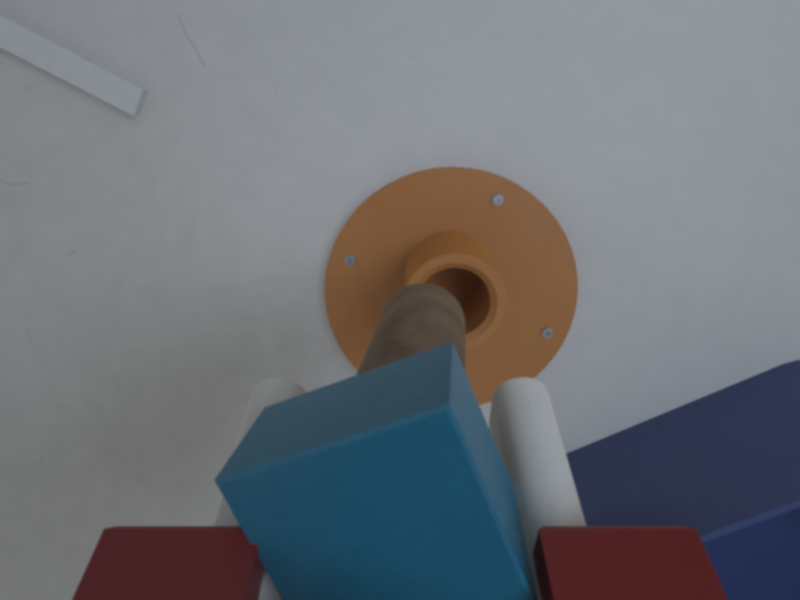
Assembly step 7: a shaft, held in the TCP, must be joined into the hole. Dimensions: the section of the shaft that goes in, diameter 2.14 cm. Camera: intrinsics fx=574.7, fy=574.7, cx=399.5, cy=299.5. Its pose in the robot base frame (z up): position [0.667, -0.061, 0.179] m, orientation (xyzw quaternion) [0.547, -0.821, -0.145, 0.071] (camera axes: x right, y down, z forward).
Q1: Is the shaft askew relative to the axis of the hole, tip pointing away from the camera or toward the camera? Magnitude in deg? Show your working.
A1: Tip at [423, 320]
50 mm back along its center line: [405, 414]
If it were straight, that would be at [422, 419]
The difference has a component of 5.6 px toward the camera
At about 5.0 px/mm, that's 5.6 / 5.0 = 1.1 mm
Its back end leans asin(1.1 / 50) = 1° that way, so its tip points away from the camera
So: away, 1°
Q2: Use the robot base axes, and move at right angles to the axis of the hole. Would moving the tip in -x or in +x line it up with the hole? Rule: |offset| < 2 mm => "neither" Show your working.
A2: Move right ≈ 9.0 mm, along [-0.30, -0.95, 0.00]
Move away from the camera ≈ 6.6 mm, along [-0.95, 0.30, 0.00]
x: 9.0 × -0.3 + 6.6 × -0.95 = -9.0 mm
So: -x
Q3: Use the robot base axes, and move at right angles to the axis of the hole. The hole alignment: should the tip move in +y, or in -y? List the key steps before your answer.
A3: Move right ≈ 9.0 mm, along [-0.30, -0.95, 0.00]
Move away from the camera ≈ 6.6 mm, along [-0.95, 0.30, 0.00]
y: 9.0 × -0.95 + 6.6 × 0.3 = -6.6 mm
So: -y
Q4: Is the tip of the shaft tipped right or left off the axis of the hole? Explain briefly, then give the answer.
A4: Tip at [423, 320]
50 mm back along its center line: [405, 414]
If it were straight, that would be at [422, 419]
The difference has a component of 17.3 px left
At about 5.63 px/mm, that's 17.3 / 5.63 = 3.1 mm
Its back end leans asin(3.1 / 50) = 4° that way, so its tip points right
So: right
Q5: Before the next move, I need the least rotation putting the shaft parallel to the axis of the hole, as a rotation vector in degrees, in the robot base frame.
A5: [3, -2, 0]
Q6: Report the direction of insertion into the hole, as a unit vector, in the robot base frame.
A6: [0.00, 0.00, -1.00]
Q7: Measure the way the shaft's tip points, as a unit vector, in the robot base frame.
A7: [-0.04, -0.05, -1.00]
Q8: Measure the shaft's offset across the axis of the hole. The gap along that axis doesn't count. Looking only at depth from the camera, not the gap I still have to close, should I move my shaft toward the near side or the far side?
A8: Toward the far side.
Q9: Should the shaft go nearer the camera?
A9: No
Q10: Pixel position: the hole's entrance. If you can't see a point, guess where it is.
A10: [454, 304]
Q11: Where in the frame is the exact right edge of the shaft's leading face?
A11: [457, 318]
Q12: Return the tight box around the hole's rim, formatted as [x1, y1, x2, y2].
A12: [417, 269, 491, 338]
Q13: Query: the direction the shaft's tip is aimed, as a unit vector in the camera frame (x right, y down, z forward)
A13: [0.11, -0.30, 0.95]
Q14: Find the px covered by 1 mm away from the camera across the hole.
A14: 3.0
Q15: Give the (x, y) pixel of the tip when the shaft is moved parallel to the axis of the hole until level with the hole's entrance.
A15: [423, 286]
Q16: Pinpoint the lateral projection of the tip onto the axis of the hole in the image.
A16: [459, 341]
